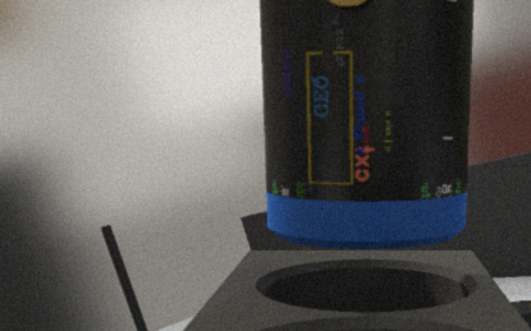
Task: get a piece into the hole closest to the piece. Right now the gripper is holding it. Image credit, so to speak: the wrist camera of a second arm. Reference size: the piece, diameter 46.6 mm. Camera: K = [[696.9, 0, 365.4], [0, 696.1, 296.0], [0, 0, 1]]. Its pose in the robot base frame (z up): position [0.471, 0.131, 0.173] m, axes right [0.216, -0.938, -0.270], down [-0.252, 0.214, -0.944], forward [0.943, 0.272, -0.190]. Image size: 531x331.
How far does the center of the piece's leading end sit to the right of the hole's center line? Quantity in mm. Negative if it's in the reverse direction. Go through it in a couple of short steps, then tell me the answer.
Leading end at (366, 232), hole at (366, 281)
Gap along the axis ≈ 12.2 mm
Pushed straight in, it lands at (366, 281)
Its miss has a component of 0.0 px right
Scale that way ≈ 4.12 px/mm
Offset = 0.0 / 4.12 = 0.0 mm
Answer: 0.0

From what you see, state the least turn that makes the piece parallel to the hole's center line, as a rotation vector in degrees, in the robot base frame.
[0, 0, 0]

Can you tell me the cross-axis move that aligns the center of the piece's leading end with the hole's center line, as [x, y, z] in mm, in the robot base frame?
[0.0, 0.0, 0.0]

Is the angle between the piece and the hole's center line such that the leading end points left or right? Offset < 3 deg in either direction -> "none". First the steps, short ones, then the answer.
Leading end at (366, 232)
30 mm back along its center line: (366, 101)
If it were straight, that would be at (366, 101)
The difference has a component of 0.0 px left
At about 4.4 px/mm, that's 0.0 / 4.4 = 0.0 mm
Its rear end leans asin(0.0 / 30) = 0° that way
Answer: none

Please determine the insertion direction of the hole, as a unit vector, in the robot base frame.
[0.00, 0.28, -0.96]

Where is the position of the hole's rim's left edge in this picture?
(265, 281)

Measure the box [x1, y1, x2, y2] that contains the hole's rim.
[263, 260, 469, 309]

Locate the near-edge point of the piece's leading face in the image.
(366, 249)

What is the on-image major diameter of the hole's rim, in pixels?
205 px

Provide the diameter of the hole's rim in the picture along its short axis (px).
49 px

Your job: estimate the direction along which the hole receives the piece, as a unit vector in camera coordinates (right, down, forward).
[0.00, 0.97, 0.26]

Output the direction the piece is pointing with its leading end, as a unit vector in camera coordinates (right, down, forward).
[0.00, 0.97, 0.26]

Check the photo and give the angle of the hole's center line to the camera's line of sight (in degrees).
76 deg

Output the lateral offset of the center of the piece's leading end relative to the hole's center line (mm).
0.0 mm

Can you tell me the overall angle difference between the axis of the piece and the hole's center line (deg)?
0 deg
